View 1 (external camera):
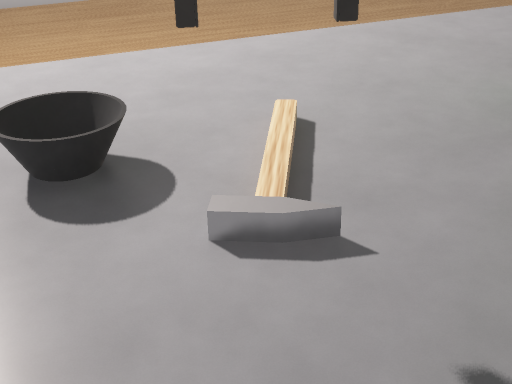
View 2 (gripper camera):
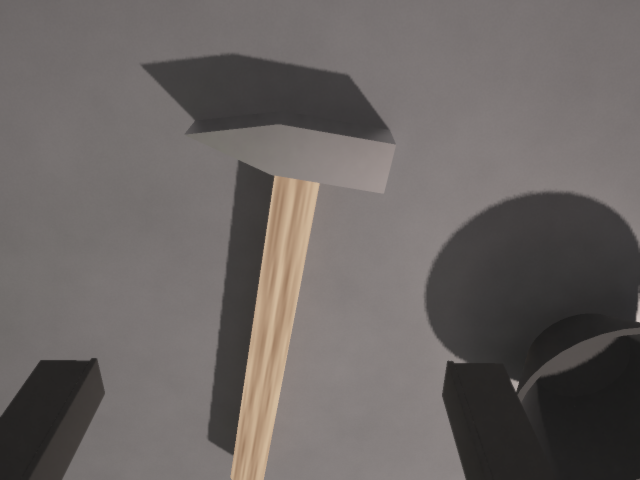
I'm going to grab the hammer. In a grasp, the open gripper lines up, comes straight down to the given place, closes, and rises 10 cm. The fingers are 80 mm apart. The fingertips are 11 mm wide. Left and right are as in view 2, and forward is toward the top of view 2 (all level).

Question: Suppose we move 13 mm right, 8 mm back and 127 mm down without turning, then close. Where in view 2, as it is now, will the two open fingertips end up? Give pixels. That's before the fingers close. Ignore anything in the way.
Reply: (235, 196) and (412, 198)

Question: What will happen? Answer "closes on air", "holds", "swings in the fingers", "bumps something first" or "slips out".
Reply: holds

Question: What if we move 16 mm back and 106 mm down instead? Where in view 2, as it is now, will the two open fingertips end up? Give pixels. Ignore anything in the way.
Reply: (199, 234) and (388, 235)

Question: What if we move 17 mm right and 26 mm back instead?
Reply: (186, 454) and (498, 456)

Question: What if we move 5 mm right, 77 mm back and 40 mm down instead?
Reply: (194, 462) and (412, 463)

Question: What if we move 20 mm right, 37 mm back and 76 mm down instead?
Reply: (241, 315) and (444, 317)

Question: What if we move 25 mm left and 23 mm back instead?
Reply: (18, 444) and (334, 446)

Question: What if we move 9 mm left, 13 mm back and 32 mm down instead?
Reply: (119, 336) and (387, 338)

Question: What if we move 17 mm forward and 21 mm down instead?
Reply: (119, 267) and (434, 270)
